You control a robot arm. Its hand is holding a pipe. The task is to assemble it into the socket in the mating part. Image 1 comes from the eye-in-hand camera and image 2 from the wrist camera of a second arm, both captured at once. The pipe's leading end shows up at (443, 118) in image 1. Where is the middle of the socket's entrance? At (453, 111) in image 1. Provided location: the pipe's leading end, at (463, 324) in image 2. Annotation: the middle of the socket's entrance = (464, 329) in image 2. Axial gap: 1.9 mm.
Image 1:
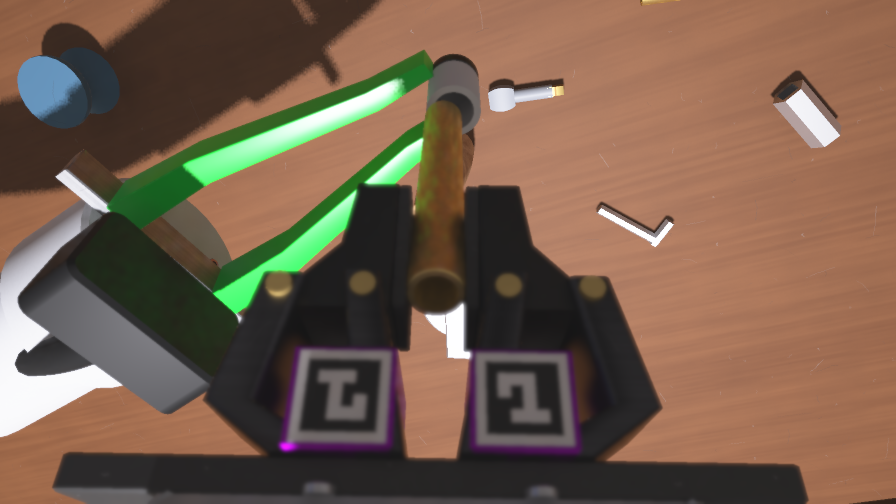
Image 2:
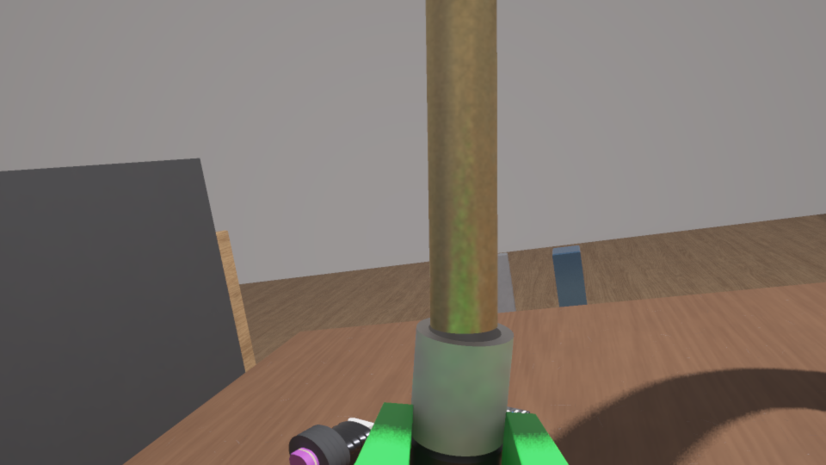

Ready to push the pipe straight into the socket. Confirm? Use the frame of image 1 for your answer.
No. Swing the pipe's tail end 6 degrees to the far side, pivoting on its leading end. Shift the pipe 3.1 mm right and 1.4 mm to the near side. Then push it straight in.
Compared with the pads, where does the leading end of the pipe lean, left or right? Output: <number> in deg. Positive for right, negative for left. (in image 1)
0
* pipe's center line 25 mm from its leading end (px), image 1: (441, 153)
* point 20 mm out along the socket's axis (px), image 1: (453, 144)
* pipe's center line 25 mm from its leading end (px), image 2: (462, 172)
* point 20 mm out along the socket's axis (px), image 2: (474, 213)
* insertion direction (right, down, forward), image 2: [-0.07, 0.99, 0.16]
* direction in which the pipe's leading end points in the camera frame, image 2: [0.02, 0.99, 0.10]
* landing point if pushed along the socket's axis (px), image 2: (463, 335)
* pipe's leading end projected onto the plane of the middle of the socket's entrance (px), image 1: (443, 115)
